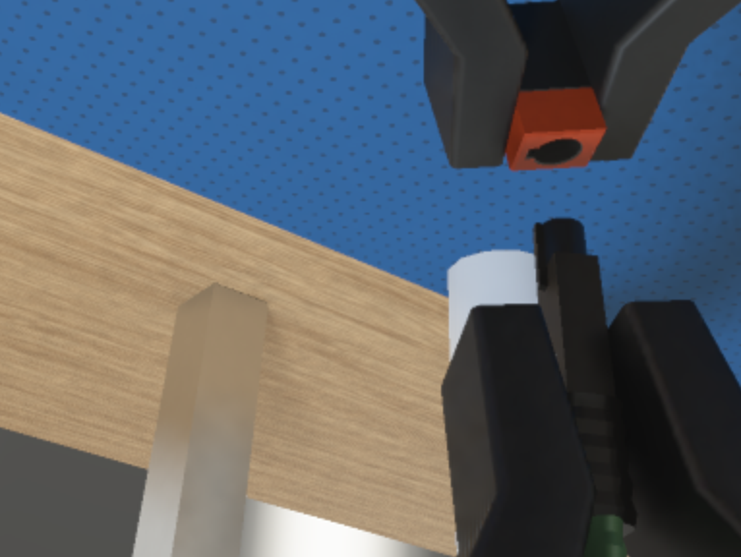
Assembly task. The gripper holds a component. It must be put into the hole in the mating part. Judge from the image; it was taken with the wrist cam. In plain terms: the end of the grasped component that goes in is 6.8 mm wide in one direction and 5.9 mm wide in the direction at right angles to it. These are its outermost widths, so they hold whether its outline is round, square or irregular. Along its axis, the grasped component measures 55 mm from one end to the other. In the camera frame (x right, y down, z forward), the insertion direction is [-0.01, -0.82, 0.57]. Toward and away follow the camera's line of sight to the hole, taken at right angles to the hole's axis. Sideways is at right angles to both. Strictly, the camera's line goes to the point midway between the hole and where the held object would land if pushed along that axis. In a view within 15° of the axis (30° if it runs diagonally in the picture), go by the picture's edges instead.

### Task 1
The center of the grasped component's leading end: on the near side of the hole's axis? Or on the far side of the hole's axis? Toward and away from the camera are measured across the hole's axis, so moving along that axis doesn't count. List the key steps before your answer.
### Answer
Leading end at [561, 227], hole at [557, 152]
Gap along the axis ≈ 11.9 mm
Pushed straight in, it lands at [541, 159]
Its miss has a component of 3.2 px to the far side
Scale that way ≈ 3.44 px/mm
Offset = 3.2 / 3.44 = 0.9 mm
Answer: far side
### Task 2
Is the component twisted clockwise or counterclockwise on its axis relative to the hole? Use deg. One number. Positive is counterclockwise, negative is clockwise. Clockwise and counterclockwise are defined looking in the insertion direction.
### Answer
1
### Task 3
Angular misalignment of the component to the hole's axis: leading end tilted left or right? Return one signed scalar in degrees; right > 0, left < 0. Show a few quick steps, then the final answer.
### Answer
Leading end at [561, 227]
30 mm back along its center line: [582, 435]
If it were straight, that would be at [625, 437]
The difference has a component of 40.8 px left
At about 8.71 px/mm, that's 40.8 / 8.71 = 4.7 mm
Its back end leans asin(4.7 / 30) = 9° that way, so its leading end points right
Answer: 9
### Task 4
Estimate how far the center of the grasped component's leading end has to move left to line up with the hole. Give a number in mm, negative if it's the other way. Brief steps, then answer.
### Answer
Leading end at [561, 227], hole at [557, 152]
Gap along the axis ≈ 11.9 mm
Pushed straight in, it lands at [541, 159]
Its miss has a component of 17.8 px left
Scale that way ≈ 7.12 px/mm
Offset = 17.8 / 7.12 = 2.5 mm
Answer: -2.5
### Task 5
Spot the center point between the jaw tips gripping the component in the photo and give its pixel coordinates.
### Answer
[556, 349]
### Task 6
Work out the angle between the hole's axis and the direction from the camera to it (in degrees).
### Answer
58
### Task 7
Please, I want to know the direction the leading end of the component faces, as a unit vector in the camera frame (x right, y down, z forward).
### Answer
[0.16, -0.82, 0.55]
